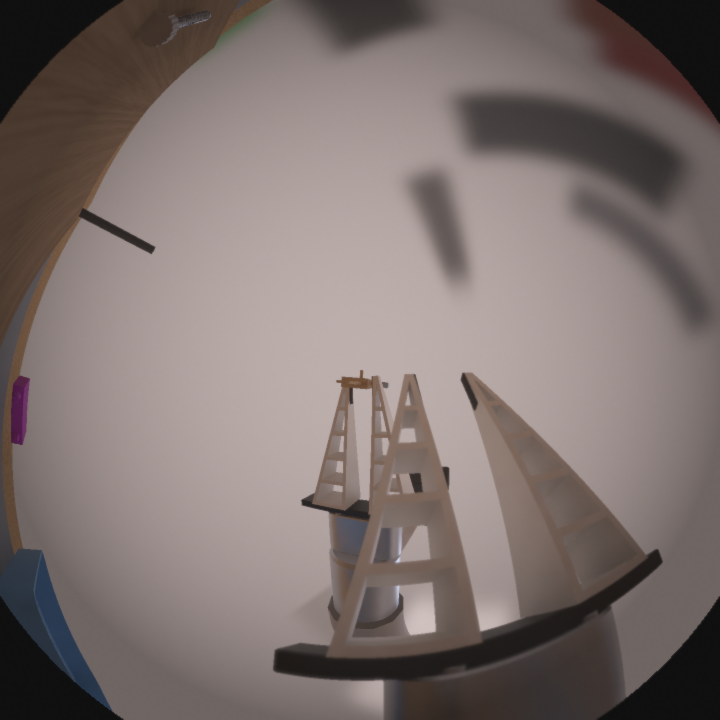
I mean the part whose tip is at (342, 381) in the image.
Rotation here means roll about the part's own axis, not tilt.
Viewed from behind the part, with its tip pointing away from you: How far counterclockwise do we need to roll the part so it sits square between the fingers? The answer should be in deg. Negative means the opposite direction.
-6
